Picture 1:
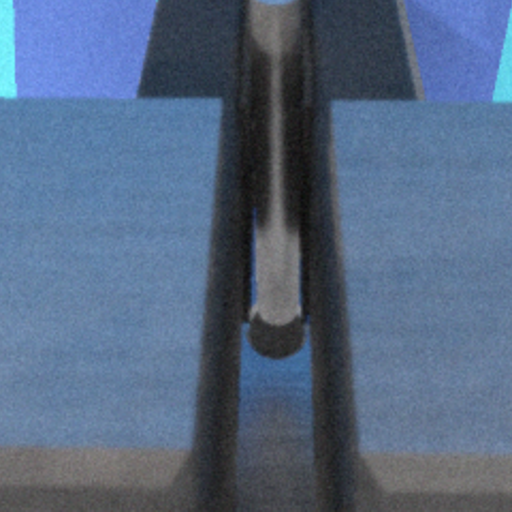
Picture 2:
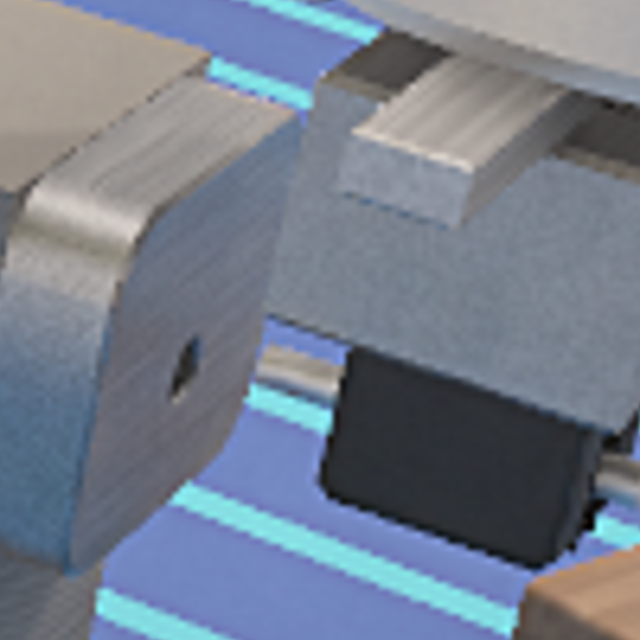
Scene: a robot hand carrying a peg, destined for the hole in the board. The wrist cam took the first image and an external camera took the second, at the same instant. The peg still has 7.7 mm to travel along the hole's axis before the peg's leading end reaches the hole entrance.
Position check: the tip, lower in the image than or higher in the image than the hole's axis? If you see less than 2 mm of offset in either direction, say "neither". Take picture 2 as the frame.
higher
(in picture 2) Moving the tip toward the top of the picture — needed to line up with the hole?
no
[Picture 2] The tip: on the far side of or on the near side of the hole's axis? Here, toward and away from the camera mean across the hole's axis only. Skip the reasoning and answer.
near side
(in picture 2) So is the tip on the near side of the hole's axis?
yes
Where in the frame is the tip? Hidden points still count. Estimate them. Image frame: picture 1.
(278,304)
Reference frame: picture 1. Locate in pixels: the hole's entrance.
(276,327)
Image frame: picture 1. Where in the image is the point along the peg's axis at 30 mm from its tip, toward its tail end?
(275,66)
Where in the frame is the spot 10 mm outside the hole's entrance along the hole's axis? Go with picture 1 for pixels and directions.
(276,259)
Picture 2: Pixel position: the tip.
(265,365)
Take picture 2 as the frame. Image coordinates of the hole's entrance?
(186,370)
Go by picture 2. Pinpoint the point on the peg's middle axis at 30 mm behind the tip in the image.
(560,460)
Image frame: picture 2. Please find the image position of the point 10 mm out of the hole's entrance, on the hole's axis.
(281,402)
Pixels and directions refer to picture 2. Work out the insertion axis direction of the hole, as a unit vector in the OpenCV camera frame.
[-0.87, -0.35, 0.33]
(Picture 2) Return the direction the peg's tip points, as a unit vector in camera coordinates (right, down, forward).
[-0.88, -0.34, 0.34]
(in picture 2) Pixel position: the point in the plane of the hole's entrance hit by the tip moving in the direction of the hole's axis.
(191,340)
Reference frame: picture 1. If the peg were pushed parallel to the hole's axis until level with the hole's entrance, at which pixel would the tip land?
(277,357)
